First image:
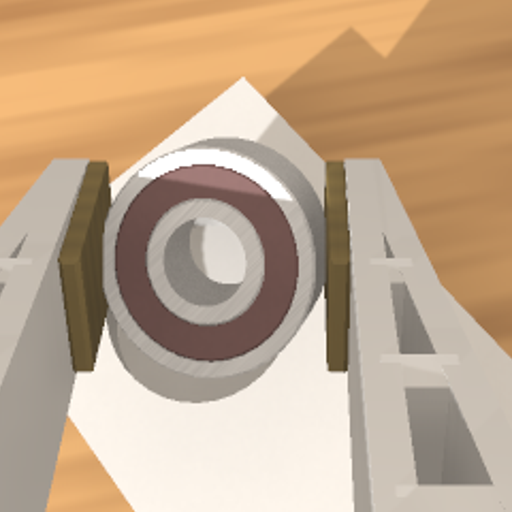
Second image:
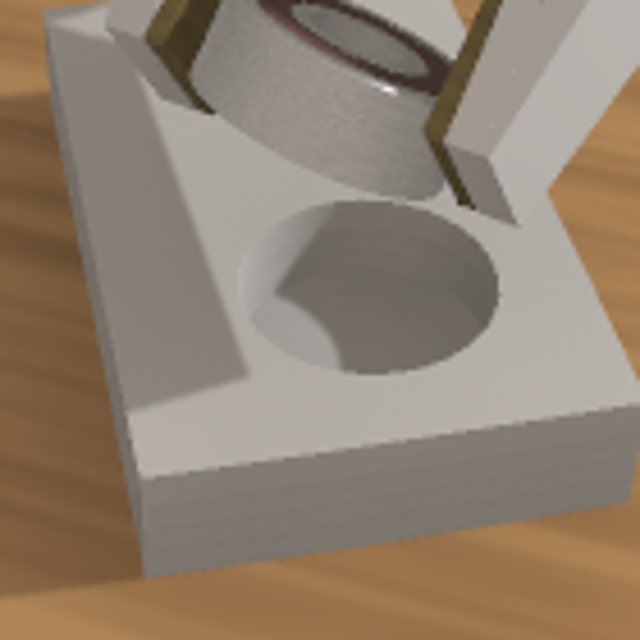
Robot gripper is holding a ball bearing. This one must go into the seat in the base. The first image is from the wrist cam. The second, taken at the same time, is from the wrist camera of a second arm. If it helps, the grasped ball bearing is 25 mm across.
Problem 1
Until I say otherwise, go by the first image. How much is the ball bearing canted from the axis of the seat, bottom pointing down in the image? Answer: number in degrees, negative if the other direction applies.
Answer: -27

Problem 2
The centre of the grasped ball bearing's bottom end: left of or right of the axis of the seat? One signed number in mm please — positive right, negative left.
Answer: 4.6

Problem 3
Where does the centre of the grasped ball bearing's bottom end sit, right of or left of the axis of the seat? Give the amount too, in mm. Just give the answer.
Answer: Right, 4.6 mm

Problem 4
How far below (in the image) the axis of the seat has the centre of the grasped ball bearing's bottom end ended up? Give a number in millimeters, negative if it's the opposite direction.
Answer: -2.4

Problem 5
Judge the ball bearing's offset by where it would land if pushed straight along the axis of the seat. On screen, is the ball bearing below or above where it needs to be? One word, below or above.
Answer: above

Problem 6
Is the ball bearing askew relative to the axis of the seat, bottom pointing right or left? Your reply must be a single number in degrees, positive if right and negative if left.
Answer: 12

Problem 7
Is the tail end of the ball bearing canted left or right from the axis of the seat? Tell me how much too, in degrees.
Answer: Left, 12 deg

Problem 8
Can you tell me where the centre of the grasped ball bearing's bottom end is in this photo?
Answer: (227, 243)

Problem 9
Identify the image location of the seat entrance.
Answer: (200, 299)

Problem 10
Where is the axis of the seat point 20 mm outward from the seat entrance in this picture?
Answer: (186, 259)

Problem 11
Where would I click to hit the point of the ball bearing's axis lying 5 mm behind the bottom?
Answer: (215, 252)

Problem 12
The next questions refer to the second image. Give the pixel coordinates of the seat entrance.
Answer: (368, 282)

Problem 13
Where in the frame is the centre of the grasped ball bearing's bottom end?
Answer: (317, 128)

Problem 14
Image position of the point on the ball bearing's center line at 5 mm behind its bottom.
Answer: (340, 79)

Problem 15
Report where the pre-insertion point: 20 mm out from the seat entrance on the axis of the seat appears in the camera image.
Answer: (375, 114)

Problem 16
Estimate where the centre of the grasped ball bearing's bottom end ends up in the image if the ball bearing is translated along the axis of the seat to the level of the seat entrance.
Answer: (314, 280)

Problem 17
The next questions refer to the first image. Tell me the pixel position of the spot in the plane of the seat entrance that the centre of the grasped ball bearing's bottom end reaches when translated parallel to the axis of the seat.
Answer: (235, 280)
